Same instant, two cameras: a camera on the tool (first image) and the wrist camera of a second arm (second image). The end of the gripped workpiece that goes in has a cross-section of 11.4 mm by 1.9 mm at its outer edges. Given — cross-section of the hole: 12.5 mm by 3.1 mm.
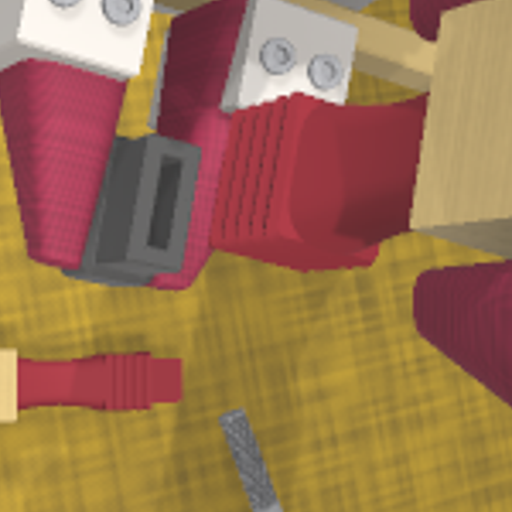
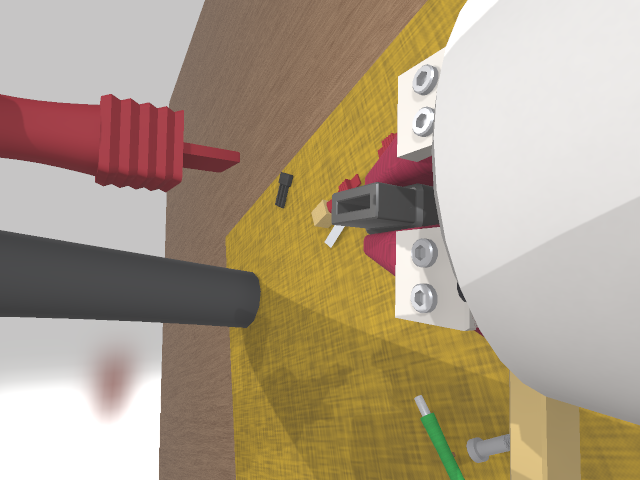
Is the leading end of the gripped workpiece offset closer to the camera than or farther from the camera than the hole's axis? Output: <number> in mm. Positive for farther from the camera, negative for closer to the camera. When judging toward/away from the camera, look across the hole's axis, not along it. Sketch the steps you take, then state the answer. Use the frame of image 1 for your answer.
Image 1: tip at (222, 200), hole at (166, 202)
Image 2: tip at (230, 163), hole at (352, 204)
Let g be the gap along the axis, d the offset away from image 1's camera, and s the offset downward in image 1
s ≈ 1.1 mm
In image 1 it looks 6.2 mm out along the axis: 0.42 g + 0.91 d - 0.01 s = 6.2
In image 2 it looks 26.0 mm out along the axis: 0.8 g - 0.35 d + 0.49 s = 26.0
Solving: g = 29.0 mm, d = -6.5 mm
Answer: -6.5
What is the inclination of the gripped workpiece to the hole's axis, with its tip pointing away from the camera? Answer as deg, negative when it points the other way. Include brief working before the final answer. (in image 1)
Tip at (222, 200)
30 mm back along its center line: (381, 171)
If it were straight, that would be at (372, 173)
The difference has a component of 9.2 px farther from the camera
At about 9.05 px/mm, that's 9.2 / 9.05 = 1.0 mm
Its back end leans asin(1.0 / 30) = 2° that way, so its tip points closer to the camera
Answer: -2
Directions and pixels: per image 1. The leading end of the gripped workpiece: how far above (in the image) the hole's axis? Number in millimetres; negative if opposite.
-1.1
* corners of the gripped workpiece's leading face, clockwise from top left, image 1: (224, 152), (238, 156), (221, 249), (207, 245)
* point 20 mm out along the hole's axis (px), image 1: (234, 189)
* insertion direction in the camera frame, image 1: [-0.49, 0.06, 0.87]
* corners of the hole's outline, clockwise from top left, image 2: (336, 202), (369, 194), (369, 207), (336, 213)
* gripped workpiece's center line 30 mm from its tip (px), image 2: (48, 134)
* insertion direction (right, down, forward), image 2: [0.84, 0.06, 0.54]
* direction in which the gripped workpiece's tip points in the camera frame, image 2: [0.83, 0.03, 0.56]
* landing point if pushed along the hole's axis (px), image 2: (343, 184)
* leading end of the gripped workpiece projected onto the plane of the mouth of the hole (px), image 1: (123, 219)
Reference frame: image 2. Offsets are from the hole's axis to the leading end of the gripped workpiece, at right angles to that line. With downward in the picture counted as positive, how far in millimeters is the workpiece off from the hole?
-4.6 mm
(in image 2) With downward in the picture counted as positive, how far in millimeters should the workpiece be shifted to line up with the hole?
+4.6 mm
